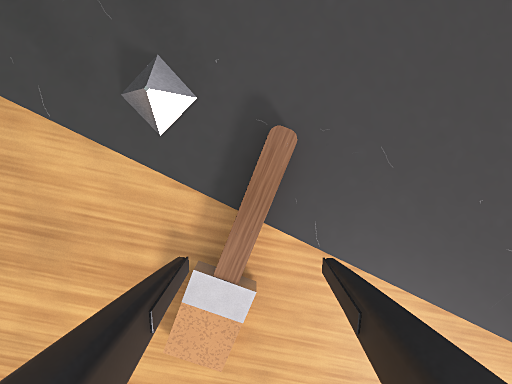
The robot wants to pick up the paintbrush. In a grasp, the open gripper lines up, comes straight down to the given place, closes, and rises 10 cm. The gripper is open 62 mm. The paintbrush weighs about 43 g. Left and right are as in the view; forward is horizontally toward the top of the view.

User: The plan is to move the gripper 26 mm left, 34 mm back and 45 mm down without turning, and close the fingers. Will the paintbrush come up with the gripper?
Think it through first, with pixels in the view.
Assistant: Open fingertips: [174, 276] and [263, 277]
Their height above the table: 9 mm
Way in: clear.
The fingers overlap it by 4 mm from their tips.
Width at the pads: 36 mm
Once gripped, the pads press on it about 20° from head-on.
Weight: about 43 g
Center of mass: [226, 274], 6 mm horizontally from the middle of where it's gripped
The pads can hold that.
Answer: Yes

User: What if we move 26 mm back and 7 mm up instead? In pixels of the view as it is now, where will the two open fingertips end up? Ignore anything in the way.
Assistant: [187, 324] and [323, 325]

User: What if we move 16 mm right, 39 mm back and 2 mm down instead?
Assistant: [225, 334] and [348, 335]

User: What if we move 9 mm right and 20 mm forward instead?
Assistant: [207, 221] and [345, 222]

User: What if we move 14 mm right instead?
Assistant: [218, 263] and [351, 264]

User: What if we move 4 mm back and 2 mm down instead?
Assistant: [190, 269] and [320, 270]

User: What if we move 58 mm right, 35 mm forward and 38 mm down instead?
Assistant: [299, 179] and [400, 180]

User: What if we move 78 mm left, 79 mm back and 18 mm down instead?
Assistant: [77, 368] and [178, 368]
